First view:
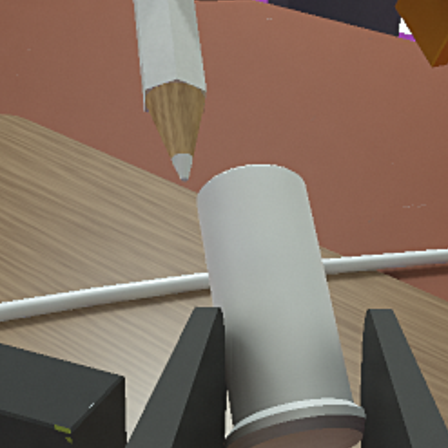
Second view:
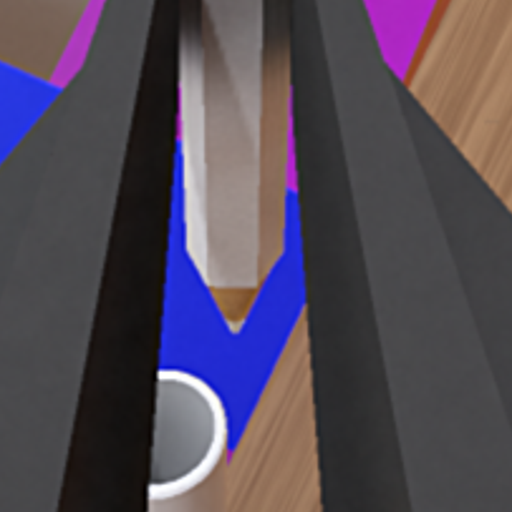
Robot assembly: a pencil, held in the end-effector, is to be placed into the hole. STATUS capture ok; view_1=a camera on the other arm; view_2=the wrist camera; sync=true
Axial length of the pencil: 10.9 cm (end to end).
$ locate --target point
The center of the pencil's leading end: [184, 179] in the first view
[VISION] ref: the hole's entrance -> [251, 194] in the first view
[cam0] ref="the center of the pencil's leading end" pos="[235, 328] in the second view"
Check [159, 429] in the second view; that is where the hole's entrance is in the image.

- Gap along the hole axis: 0.85 cm
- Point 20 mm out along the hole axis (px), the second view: [152, 324]
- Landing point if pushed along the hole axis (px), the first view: [192, 227]
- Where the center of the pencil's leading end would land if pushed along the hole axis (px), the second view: [235, 370]
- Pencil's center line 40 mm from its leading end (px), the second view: [235, 94]
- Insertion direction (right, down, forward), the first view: [0.23, 0.90, -0.38]
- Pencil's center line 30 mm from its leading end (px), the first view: [166, 28]

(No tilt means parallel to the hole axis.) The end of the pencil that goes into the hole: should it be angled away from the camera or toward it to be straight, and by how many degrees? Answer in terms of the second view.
Toward the camera, 2°

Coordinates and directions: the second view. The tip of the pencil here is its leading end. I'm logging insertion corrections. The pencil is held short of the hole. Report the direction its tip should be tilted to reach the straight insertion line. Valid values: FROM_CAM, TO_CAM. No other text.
TO_CAM

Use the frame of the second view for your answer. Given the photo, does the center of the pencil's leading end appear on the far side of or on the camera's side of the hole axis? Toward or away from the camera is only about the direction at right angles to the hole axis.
Far side

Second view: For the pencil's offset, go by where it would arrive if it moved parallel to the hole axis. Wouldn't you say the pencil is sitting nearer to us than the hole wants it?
No

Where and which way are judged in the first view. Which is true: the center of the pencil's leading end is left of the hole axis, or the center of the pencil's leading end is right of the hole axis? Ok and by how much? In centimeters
Left, 0.92 cm

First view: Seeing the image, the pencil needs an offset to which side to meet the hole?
The right

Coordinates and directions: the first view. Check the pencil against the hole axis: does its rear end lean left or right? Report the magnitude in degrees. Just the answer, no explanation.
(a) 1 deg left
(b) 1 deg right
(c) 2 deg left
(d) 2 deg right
d

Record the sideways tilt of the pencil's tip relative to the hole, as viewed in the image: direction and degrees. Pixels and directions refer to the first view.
Left, 2°
